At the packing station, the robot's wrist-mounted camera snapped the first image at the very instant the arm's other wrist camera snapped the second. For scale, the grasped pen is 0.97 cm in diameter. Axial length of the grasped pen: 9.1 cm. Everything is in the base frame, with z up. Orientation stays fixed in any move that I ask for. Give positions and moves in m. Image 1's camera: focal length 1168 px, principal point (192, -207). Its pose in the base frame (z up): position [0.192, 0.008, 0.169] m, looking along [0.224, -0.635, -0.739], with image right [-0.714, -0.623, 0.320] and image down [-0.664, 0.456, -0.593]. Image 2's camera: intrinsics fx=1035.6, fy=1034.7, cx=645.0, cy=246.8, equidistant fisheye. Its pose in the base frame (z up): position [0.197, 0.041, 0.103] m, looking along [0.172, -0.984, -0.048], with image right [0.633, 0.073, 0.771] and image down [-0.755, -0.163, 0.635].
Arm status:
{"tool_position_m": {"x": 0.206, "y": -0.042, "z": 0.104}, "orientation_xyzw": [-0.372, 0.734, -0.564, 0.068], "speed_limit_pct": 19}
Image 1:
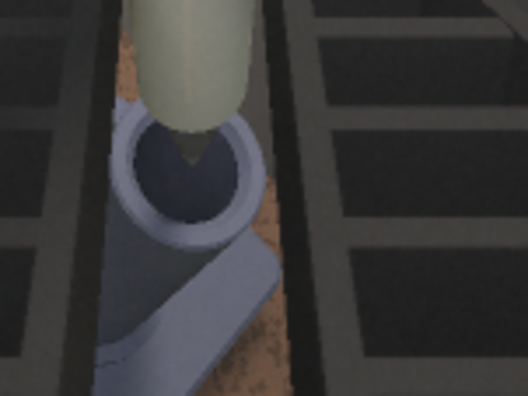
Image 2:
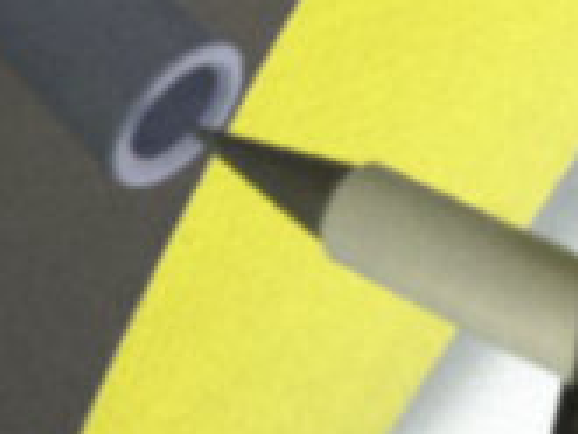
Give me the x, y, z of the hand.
{"x": 0.206, "y": -0.042, "z": 0.104}
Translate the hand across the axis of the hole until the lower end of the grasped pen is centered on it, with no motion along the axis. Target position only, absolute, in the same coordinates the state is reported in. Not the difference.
{"x": 0.206, "y": -0.042, "z": 0.104}
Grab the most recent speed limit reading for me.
19%
